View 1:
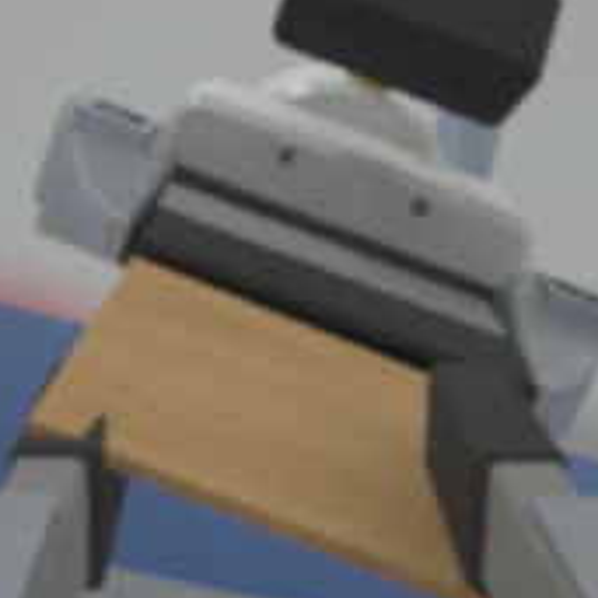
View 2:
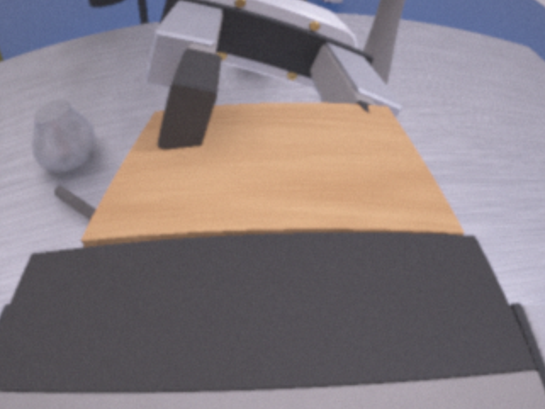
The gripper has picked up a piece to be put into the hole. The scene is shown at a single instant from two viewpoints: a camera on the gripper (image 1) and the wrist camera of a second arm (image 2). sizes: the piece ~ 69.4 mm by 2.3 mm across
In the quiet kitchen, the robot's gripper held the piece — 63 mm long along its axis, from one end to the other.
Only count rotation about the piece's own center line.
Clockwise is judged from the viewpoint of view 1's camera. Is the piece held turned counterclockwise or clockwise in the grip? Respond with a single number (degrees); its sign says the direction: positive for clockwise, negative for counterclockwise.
21

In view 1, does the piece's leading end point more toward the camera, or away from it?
Away

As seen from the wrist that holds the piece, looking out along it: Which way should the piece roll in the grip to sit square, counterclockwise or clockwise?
Counterclockwise

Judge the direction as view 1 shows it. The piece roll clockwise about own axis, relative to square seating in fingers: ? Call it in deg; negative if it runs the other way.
21

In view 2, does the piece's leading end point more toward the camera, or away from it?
Toward

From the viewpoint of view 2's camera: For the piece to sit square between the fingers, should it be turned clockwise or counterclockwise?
Clockwise
